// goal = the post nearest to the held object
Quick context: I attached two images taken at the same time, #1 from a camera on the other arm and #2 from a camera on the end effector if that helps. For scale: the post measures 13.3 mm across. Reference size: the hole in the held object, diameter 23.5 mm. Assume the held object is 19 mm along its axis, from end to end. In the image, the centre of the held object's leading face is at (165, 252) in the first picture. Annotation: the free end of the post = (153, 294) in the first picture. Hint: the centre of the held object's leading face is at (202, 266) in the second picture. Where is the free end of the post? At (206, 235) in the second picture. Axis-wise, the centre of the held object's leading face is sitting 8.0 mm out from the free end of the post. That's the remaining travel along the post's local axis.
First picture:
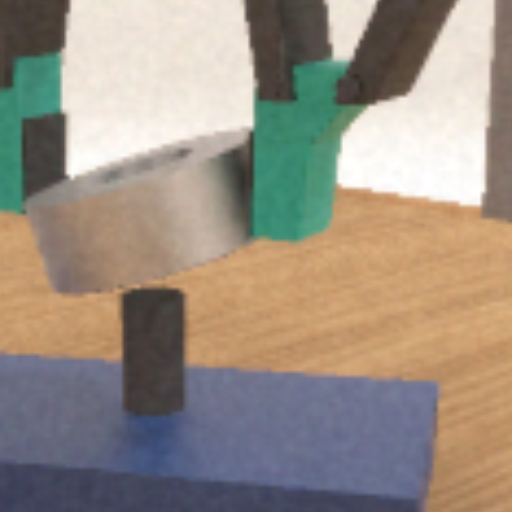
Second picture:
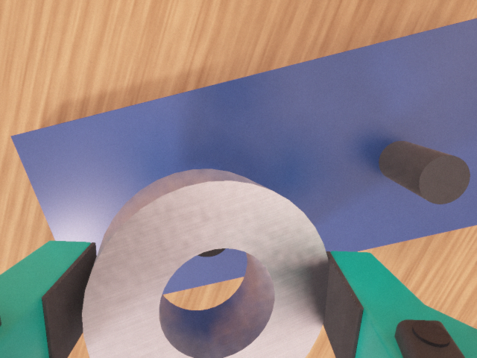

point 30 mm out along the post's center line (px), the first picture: (152, 149)
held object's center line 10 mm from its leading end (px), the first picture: (151, 206)
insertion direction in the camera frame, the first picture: [0.03, 0.95, 0.30]
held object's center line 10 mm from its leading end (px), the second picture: (210, 285)
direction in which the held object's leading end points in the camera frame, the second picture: [-0.28, -0.15, 0.95]
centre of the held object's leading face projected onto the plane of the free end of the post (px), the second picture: (205, 251)
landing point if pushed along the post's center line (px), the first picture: (165, 289)
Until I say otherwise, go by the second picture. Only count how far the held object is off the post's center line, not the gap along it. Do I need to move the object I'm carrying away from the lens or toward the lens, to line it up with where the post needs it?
I need to move it toward the lens.
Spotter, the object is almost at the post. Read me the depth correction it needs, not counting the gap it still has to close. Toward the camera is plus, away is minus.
+5 mm
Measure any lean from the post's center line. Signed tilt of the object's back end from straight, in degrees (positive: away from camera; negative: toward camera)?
-9.0°
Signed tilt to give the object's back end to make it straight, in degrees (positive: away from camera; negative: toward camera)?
+9.0°
